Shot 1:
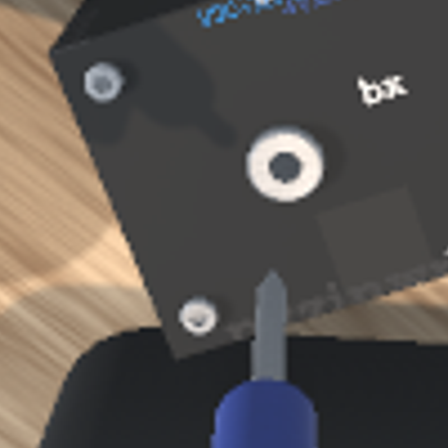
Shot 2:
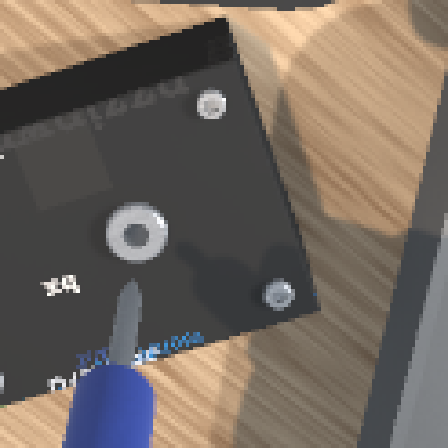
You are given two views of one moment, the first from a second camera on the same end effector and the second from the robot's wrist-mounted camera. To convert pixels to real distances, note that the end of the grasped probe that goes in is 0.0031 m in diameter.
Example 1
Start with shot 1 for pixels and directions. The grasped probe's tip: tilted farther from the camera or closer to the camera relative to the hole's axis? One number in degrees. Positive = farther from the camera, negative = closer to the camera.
0
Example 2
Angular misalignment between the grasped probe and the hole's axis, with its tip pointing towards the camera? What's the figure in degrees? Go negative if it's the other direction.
0
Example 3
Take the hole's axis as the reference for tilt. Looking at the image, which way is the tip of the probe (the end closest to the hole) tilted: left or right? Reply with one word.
left
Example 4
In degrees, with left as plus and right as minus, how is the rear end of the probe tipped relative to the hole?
-2°
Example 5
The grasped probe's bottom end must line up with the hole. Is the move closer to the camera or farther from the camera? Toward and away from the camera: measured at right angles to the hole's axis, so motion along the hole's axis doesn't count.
Closer
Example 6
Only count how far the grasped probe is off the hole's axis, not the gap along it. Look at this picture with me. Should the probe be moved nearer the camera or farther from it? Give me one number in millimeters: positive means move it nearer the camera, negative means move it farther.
+3 mm
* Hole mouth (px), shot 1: x=285, y=167
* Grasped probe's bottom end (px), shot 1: x=272, y=271
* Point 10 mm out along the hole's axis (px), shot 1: x=281, y=201
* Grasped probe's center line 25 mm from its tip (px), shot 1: x=266, y=403
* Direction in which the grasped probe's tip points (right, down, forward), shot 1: [-0.04, -0.26, 0.96]
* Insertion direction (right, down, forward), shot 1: [0.00, -0.25, 0.97]
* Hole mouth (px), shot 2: x=136, y=235
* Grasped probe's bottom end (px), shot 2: x=133, y=281
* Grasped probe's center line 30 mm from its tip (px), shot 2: x=112, y=410
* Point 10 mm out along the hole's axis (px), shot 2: x=133, y=265
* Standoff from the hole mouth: 21 mm
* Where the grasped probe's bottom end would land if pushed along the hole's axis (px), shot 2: x=138, y=216
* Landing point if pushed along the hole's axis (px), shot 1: x=283, y=191
